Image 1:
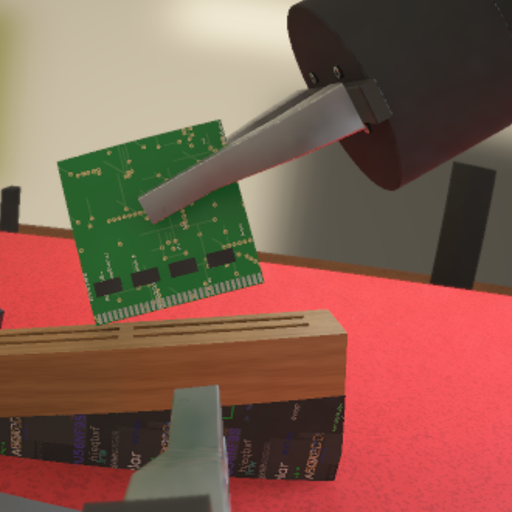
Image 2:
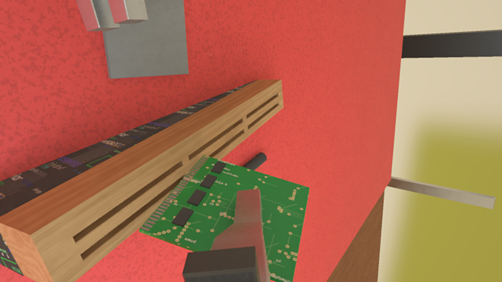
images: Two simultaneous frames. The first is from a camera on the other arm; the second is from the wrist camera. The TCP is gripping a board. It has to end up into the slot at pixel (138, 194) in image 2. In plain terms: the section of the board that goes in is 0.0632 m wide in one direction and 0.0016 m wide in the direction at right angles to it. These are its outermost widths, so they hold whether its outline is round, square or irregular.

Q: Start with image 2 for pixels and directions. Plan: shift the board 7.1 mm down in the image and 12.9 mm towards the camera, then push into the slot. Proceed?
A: No. Tilt the board's tail end 7° up in the image and 20° towards the camera, pivoting on its leading end. Then make that move, and push it straight in.
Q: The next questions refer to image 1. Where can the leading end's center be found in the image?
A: (180, 304)
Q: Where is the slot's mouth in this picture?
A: (221, 330)
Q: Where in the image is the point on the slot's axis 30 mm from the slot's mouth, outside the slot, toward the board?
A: (218, 249)
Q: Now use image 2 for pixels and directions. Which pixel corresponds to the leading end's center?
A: (176, 186)
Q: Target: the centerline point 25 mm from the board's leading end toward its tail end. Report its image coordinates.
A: (224, 202)
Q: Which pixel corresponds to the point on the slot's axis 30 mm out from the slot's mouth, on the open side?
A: (190, 205)
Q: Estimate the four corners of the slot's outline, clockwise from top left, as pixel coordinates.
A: (73, 236), (182, 160), (183, 165), (76, 243)
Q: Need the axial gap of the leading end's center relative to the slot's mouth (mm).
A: 9.9 mm
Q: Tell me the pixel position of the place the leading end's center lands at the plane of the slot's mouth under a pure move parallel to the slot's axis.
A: (161, 183)
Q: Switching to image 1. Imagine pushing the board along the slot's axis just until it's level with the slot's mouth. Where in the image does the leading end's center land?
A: (181, 330)
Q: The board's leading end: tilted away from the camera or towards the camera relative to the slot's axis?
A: Towards
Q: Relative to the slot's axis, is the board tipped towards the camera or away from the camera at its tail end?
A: Away
